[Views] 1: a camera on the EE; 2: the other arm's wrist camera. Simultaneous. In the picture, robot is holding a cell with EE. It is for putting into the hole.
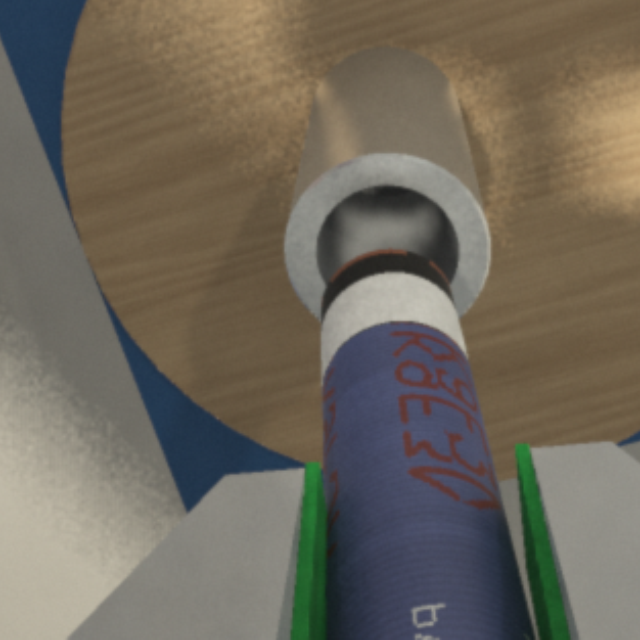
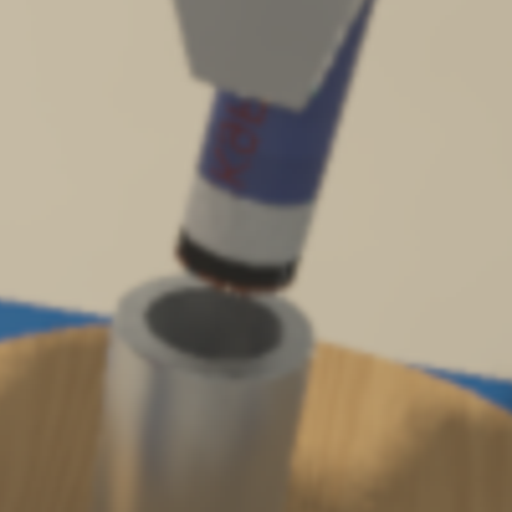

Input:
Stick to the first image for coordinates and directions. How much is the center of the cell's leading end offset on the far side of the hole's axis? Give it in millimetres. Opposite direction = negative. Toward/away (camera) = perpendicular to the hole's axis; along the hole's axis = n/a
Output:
1

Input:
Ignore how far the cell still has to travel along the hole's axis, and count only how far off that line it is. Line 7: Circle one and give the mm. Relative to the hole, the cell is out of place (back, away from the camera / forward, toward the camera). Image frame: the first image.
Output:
Back, away from the camera, 1 mm

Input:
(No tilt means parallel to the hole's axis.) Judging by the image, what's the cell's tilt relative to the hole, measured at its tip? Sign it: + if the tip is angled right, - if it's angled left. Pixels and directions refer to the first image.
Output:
-5°

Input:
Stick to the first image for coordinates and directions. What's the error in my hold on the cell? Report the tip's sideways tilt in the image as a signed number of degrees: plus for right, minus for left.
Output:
-5°

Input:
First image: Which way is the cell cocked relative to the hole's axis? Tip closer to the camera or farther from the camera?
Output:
closer
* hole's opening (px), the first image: (387, 252)
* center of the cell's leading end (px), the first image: (387, 305)
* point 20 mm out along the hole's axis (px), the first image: (389, 369)
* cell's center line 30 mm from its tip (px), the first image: (422, 578)
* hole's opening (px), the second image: (214, 323)
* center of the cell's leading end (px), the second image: (234, 267)
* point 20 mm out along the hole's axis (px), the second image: (238, 171)
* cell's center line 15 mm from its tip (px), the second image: (265, 148)
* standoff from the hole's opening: 8 mm
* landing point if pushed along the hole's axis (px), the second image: (224, 326)
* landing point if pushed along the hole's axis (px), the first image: (386, 263)
